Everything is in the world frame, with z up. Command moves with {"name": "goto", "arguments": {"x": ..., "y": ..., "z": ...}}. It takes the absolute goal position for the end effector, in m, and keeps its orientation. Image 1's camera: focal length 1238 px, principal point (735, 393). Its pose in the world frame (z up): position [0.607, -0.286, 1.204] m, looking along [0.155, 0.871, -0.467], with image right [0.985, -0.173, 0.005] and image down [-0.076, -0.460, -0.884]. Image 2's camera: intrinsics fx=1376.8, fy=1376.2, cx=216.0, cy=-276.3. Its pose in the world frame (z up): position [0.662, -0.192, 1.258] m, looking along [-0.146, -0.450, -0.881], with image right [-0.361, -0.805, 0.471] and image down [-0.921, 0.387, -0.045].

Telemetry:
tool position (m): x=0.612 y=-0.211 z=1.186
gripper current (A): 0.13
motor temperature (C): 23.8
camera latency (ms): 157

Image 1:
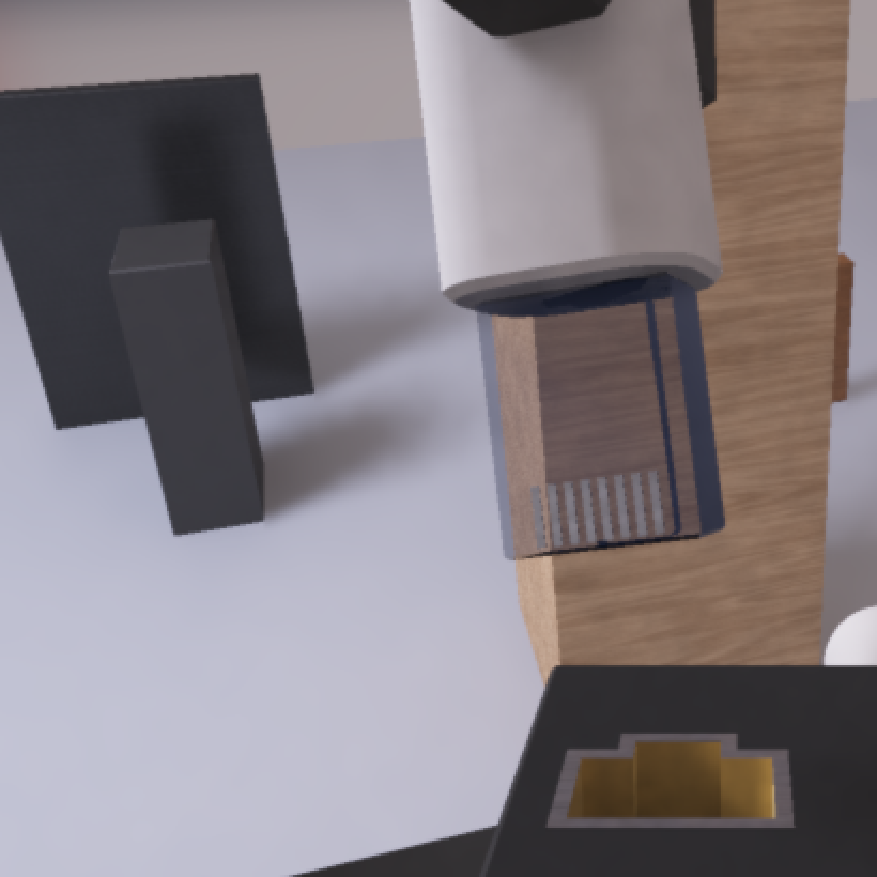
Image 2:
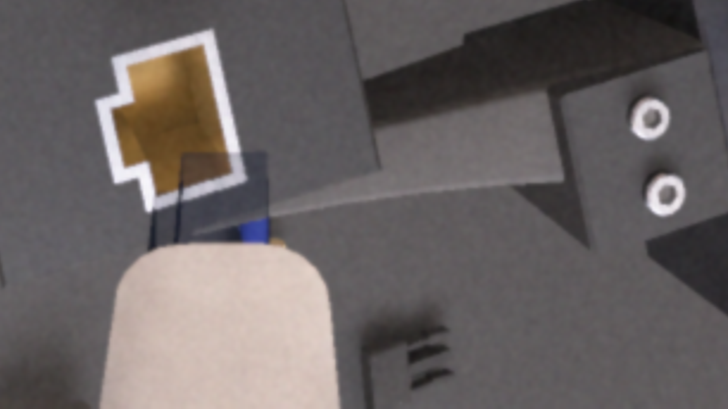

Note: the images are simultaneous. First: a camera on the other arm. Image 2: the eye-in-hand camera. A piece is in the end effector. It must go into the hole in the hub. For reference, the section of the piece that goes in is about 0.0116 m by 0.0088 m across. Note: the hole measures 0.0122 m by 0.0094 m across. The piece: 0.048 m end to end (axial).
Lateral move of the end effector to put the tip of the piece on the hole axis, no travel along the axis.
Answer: {"name": "goto", "arguments": {"x": 0.615, "y": -0.212, "z": 1.186}}
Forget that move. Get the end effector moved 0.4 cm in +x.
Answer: {"name": "goto", "arguments": {"x": 0.616, "y": -0.211, "z": 1.186}}
